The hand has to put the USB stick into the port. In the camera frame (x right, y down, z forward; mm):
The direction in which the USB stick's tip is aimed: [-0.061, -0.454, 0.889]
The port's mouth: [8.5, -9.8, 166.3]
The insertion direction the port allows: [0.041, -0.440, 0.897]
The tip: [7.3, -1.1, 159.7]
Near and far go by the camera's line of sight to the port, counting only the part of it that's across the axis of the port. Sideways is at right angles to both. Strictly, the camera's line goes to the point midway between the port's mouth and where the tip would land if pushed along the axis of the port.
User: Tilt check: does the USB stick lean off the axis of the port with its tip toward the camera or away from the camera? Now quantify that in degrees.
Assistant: Toward, 1°
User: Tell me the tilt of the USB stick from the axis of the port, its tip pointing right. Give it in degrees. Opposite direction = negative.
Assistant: -6
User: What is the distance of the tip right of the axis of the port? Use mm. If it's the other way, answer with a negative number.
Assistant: -0.9
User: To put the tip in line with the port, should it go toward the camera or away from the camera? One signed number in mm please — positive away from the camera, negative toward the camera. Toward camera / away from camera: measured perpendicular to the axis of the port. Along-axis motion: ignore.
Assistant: -4.8
